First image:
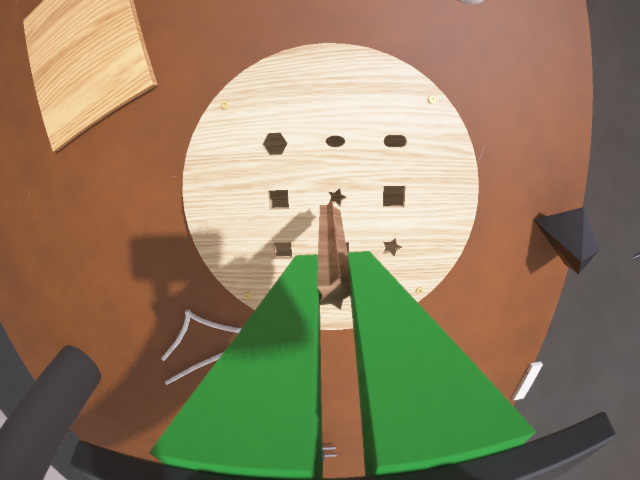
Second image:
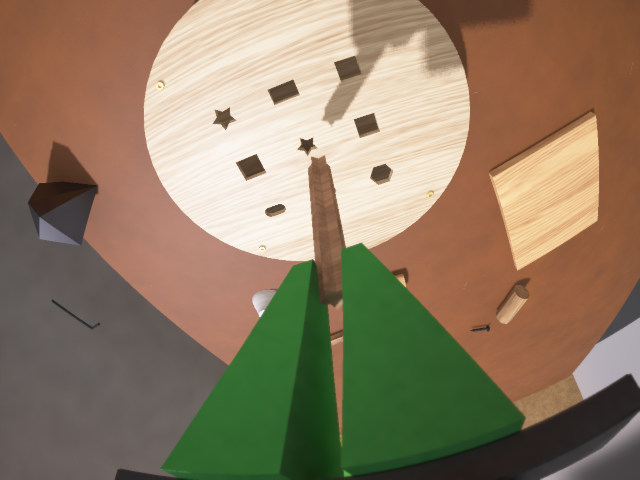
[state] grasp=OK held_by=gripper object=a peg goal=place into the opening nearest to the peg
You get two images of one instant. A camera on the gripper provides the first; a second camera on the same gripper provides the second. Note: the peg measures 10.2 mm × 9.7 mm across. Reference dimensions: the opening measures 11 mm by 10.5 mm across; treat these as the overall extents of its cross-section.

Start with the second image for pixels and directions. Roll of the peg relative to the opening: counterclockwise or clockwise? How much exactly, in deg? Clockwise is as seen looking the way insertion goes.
2° counterclockwise
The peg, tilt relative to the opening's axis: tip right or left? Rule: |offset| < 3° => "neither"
neither
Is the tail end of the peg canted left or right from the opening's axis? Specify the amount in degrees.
0°
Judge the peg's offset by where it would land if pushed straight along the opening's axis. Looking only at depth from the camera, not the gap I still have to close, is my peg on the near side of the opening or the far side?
It's on the near side.
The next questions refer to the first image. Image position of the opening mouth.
[336, 197]
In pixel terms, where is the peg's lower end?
[329, 210]
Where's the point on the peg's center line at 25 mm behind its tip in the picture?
[330, 228]
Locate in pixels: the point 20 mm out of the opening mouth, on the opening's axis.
[338, 208]
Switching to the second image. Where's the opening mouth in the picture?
[307, 146]
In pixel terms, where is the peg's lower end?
[318, 164]
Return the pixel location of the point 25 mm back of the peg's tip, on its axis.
[322, 194]
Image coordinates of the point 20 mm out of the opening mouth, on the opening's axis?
[308, 163]
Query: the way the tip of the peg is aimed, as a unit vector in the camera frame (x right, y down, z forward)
[-0.07, -0.66, 0.74]
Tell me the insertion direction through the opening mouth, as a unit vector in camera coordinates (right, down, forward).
[-0.07, -0.66, 0.74]
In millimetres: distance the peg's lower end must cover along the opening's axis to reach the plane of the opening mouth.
23.4 mm
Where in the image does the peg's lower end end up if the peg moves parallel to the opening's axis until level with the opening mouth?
[315, 143]
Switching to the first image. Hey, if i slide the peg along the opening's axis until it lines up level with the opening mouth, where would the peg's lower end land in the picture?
[328, 197]
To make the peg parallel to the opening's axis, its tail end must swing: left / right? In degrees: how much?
0°
